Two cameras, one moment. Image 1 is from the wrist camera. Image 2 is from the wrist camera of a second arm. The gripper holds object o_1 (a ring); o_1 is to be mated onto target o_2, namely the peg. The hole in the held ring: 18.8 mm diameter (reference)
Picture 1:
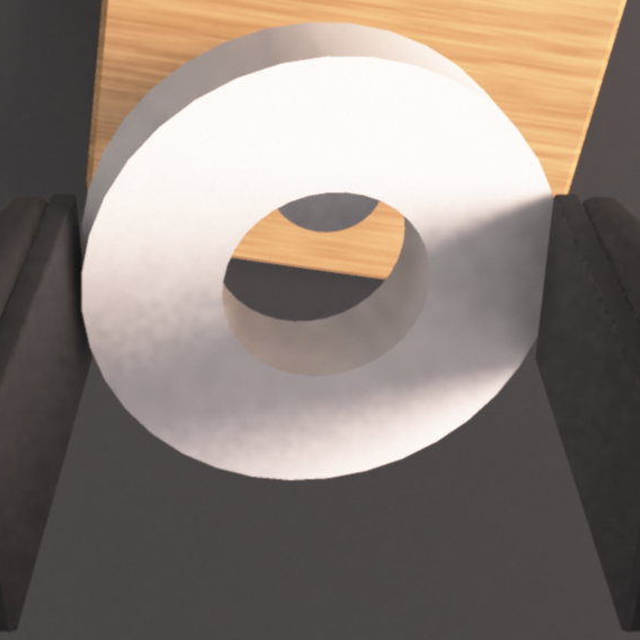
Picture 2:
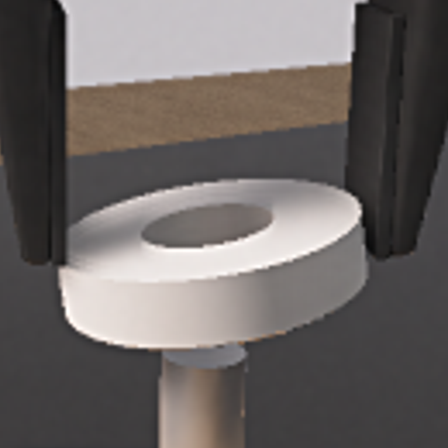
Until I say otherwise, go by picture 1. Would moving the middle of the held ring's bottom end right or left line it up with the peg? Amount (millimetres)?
right, 2 mm
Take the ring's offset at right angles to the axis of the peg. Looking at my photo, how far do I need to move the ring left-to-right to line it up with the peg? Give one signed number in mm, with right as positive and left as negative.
+2 mm
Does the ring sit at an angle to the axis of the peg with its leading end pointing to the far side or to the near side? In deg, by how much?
0 deg
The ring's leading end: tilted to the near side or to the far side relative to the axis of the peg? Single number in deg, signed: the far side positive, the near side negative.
0
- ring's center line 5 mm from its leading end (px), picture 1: (318, 263)
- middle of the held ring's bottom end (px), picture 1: (309, 237)
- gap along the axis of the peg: 9 mm
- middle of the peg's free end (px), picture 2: (203, 352)
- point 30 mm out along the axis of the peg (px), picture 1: (334, 347)
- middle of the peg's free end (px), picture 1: (326, 180)
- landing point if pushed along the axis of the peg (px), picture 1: (308, 195)
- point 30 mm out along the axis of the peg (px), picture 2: (209, 145)
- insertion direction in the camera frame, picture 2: [-0.03, 0.96, 0.29]
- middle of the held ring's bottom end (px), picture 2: (216, 287)
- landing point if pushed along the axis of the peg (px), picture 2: (214, 347)
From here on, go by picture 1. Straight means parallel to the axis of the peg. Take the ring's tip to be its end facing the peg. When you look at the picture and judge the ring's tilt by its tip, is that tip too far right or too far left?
The tip is too far left.
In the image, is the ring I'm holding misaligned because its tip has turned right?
No
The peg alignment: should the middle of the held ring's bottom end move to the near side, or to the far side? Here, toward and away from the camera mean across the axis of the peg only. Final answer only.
near side
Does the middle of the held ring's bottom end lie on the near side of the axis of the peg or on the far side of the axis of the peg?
far side
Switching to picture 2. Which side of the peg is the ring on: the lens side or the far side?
the far side
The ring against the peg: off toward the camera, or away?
away
